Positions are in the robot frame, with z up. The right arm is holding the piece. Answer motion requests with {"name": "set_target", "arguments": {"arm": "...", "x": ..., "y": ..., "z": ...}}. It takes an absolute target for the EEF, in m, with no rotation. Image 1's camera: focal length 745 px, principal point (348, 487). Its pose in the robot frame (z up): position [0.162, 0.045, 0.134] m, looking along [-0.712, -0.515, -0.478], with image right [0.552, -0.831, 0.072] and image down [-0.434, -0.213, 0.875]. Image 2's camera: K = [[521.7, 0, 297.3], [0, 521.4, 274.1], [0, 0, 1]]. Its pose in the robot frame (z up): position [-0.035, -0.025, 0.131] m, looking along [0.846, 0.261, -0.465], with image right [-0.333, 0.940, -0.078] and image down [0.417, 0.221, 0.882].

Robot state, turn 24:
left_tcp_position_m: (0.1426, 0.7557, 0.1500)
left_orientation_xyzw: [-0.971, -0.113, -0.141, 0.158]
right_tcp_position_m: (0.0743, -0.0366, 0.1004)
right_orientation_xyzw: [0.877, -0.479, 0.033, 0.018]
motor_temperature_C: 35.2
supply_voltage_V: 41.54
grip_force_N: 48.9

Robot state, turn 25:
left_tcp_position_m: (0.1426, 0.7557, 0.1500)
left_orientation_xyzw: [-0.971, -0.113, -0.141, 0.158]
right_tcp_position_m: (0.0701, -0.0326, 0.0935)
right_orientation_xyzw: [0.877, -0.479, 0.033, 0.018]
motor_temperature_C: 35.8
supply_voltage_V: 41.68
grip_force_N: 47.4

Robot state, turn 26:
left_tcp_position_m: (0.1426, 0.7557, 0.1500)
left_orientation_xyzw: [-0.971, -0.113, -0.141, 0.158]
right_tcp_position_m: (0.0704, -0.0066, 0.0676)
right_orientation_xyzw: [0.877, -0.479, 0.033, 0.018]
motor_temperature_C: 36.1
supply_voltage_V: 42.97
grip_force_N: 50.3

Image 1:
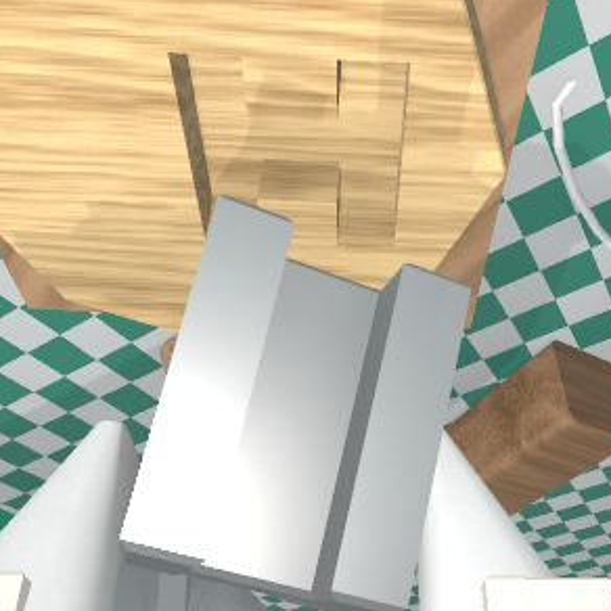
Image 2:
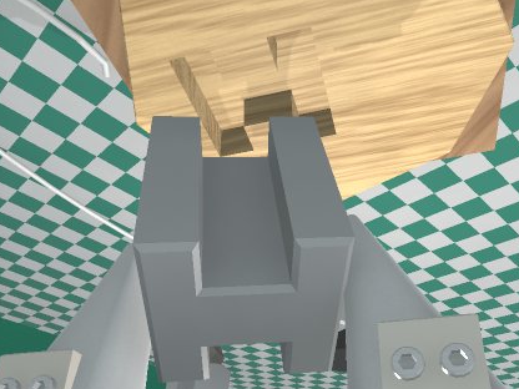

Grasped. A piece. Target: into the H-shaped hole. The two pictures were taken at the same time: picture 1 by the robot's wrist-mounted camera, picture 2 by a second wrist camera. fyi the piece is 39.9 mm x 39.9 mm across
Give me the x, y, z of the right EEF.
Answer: (0.0704, -0.0066, 0.0676)

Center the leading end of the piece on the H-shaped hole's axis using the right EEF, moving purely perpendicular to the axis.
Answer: {"name": "set_target", "arguments": {"arm": "right", "x": 0.0678, "y": -0.0005, "z": 0.0668}}
